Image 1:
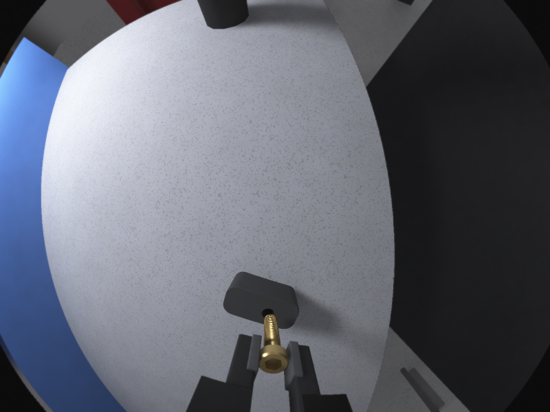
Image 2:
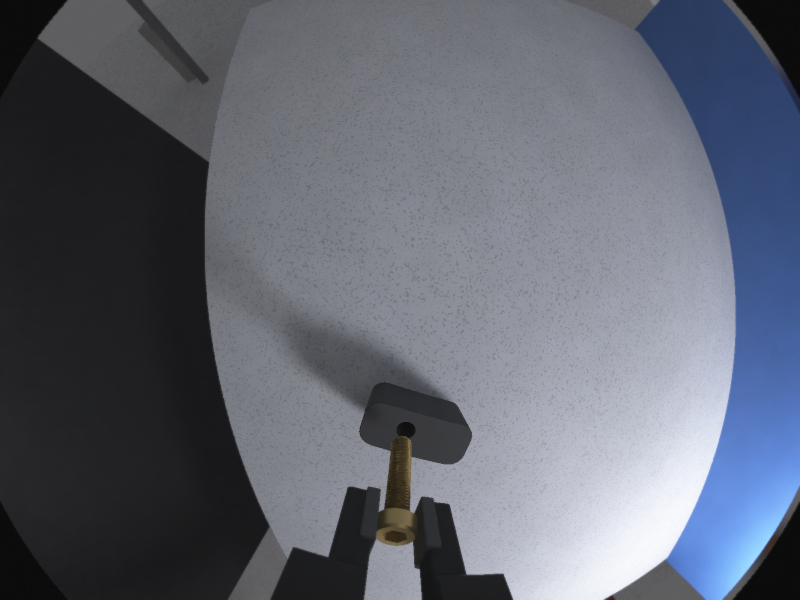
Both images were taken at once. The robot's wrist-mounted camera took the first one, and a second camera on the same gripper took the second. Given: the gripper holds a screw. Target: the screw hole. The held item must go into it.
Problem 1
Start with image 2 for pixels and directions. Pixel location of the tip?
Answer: (401, 443)

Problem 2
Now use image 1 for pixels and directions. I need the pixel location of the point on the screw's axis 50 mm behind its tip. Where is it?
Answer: (272, 348)

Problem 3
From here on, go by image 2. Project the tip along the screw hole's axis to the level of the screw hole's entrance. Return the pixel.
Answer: (401, 433)

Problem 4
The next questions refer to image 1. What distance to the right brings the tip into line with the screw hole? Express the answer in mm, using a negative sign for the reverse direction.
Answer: -2.7

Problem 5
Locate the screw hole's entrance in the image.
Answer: (268, 313)

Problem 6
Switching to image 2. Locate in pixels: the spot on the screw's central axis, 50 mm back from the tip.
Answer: (397, 506)

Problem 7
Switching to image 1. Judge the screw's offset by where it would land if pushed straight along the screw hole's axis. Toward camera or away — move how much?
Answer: 2.2 mm away from the camera.

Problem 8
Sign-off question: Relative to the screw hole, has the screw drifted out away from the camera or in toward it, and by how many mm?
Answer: In toward the camera, 2.2 mm

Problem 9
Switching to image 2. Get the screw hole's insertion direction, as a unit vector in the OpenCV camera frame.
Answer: [0.00, 0.00, 1.00]

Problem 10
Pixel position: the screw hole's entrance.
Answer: (405, 430)

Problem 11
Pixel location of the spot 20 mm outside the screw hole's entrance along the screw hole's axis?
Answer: (406, 445)

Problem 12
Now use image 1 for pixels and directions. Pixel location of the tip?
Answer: (270, 319)

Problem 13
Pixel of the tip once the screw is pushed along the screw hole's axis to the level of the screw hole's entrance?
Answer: (270, 312)

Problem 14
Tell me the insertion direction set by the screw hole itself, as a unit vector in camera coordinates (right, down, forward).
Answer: [0.00, 0.00, 1.00]

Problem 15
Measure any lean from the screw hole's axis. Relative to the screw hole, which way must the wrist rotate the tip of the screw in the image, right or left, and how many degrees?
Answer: Right, 2 degrees

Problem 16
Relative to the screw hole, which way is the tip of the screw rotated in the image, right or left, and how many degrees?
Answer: Left, 2 degrees

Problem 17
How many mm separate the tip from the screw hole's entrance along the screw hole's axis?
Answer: 13.7 mm

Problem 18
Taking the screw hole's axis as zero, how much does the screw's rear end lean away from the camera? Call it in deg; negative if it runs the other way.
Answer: -9
